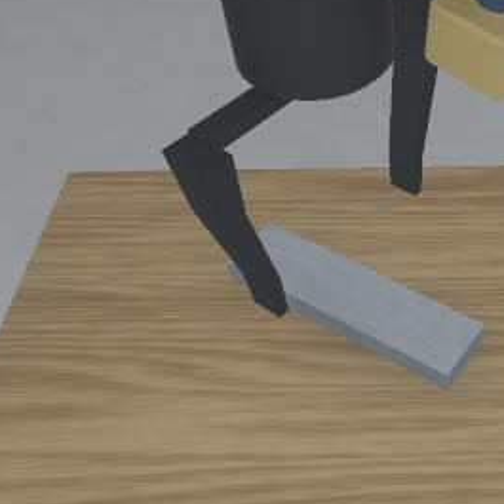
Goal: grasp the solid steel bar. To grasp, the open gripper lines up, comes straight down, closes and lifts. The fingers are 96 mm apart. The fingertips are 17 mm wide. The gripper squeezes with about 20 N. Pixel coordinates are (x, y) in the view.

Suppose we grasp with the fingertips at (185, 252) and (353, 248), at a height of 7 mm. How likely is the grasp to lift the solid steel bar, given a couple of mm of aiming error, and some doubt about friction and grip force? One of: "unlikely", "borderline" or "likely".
unlikely
